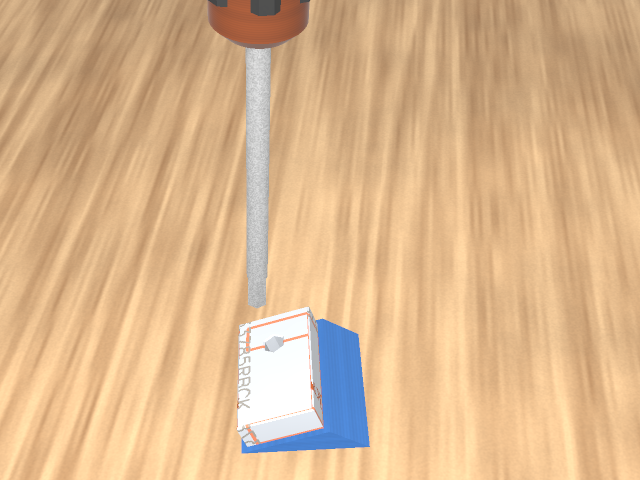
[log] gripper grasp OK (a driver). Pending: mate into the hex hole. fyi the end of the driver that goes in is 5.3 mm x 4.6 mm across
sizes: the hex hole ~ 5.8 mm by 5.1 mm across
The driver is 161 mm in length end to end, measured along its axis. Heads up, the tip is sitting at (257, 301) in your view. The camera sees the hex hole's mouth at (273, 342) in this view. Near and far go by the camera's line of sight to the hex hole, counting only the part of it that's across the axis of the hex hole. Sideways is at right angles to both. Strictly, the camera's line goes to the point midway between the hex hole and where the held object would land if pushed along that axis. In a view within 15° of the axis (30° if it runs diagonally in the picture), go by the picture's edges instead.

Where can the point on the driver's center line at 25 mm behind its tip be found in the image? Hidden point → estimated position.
(257, 231)
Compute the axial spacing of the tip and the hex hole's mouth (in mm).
12.3
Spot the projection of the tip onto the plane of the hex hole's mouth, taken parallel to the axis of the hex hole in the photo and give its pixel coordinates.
(273, 332)
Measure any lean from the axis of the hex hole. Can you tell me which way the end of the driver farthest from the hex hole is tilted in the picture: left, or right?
Right
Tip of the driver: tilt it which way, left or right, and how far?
19° to the right
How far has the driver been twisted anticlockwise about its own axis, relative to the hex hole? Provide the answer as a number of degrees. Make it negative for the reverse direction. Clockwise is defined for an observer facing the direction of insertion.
0
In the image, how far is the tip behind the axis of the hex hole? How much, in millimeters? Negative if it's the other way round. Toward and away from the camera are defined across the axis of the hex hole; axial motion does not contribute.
3.8
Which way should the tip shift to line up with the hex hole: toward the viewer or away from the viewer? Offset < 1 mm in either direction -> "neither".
Toward
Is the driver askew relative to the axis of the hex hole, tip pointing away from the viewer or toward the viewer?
Away
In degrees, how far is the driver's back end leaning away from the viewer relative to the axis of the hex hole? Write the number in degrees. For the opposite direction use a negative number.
-9
